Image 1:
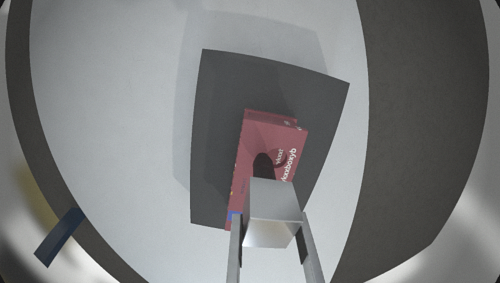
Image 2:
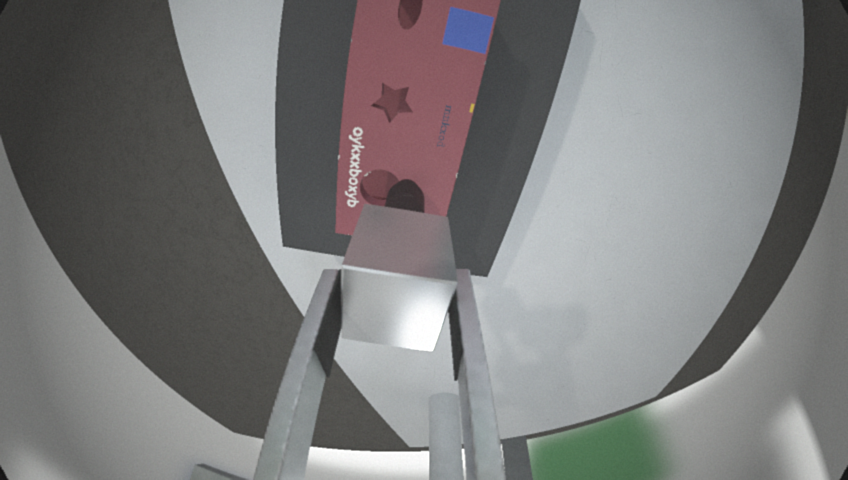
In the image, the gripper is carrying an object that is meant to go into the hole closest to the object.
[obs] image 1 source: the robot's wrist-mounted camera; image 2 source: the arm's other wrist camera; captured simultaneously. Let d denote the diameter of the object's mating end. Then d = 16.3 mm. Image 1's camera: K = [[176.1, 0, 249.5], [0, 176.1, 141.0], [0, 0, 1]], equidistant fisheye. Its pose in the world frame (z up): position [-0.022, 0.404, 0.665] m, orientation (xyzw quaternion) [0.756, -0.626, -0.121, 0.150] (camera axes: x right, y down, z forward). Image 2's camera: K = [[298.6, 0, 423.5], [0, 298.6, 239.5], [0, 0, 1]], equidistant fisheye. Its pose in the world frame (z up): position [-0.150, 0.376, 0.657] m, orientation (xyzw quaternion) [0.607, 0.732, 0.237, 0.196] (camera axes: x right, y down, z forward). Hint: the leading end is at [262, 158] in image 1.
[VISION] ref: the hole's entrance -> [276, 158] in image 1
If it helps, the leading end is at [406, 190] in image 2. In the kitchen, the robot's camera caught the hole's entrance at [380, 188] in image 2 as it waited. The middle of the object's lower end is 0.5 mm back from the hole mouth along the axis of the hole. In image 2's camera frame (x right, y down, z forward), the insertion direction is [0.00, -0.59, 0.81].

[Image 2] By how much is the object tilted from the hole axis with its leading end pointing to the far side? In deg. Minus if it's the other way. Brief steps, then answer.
Leading end at [406, 190]
50 mm back along its center line: [399, 252]
If it were straight, that would be at [399, 259]
The difference has a component of 7.2 px to the near side
At about 2.45 px/mm, that's 7.2 / 2.45 = 2.9 mm
Its rear end leans asin(2.9 / 50) = 3° that way, so its leading end points to the far side
Answer: 3
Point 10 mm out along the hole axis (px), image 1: [278, 164]
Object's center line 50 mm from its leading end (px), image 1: [266, 199]
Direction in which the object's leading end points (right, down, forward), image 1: [0.00, -0.43, 0.90]
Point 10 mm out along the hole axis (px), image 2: [377, 198]
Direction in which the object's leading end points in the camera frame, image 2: [-0.01, -0.54, 0.84]
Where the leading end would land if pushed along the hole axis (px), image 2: [406, 189]
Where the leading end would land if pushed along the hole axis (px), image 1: [262, 157]
